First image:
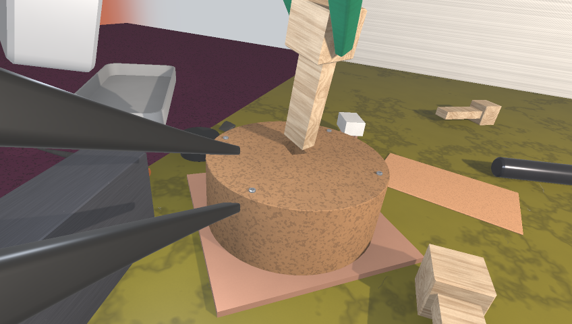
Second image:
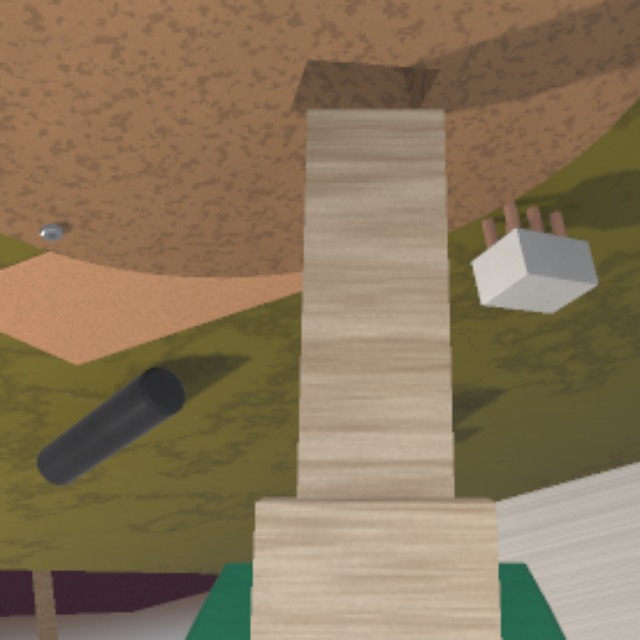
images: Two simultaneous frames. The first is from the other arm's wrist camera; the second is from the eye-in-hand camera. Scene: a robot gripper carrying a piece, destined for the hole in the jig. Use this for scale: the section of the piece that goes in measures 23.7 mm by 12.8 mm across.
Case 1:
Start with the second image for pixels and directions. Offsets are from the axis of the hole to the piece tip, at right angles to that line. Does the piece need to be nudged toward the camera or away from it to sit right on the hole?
Toward it
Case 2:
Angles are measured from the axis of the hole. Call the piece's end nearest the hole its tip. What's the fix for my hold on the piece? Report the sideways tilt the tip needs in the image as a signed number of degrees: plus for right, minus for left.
-10°
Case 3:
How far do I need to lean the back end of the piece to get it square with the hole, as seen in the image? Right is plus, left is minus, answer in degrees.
10°
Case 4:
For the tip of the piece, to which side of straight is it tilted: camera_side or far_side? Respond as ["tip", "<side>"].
["tip", "far_side"]
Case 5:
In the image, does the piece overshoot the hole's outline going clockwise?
No.
